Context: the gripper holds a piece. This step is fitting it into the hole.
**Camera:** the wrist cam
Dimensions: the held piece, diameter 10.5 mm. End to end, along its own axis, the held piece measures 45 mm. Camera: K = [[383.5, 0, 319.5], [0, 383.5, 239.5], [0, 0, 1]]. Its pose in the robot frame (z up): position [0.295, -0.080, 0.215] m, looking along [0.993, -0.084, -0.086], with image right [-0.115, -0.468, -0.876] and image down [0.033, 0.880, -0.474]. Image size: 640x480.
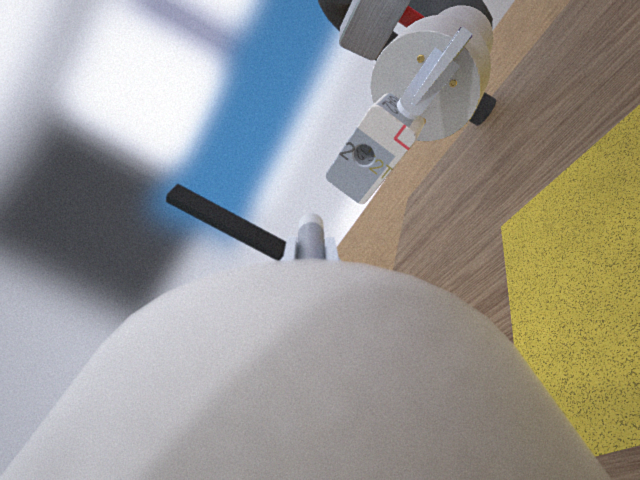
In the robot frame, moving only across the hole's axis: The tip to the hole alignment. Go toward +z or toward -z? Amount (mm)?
-z, 0.7 mm
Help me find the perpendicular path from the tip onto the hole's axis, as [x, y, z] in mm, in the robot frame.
[-9.8, -10.7, -0.7]
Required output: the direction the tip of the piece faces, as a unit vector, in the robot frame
[0.89, -0.43, 0.13]
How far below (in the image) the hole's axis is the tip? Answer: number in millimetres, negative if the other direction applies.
12.6
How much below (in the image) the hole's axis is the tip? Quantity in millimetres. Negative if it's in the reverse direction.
12.6
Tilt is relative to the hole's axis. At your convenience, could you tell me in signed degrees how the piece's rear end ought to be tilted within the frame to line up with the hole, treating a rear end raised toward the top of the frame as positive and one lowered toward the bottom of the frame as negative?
-7°
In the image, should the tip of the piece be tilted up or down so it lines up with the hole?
up
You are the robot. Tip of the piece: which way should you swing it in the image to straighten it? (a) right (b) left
a
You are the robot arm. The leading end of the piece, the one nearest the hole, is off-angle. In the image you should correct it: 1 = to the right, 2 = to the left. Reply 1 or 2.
1
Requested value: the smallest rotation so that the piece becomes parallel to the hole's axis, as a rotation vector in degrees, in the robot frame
[9, 13, -16]
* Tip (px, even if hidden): (311, 224)
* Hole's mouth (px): (363, 155)
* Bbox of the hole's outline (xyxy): [353, 144, 374, 165]
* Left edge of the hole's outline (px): (353, 154)
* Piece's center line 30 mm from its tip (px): (311, 256)
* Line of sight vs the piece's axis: 22 degrees
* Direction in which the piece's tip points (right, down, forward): [-0.02, -0.41, 0.91]
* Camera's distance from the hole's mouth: 20.4 cm
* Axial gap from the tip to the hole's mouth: 56.1 mm
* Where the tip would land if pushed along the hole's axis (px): (349, 176)
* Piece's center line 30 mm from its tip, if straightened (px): (280, 262)
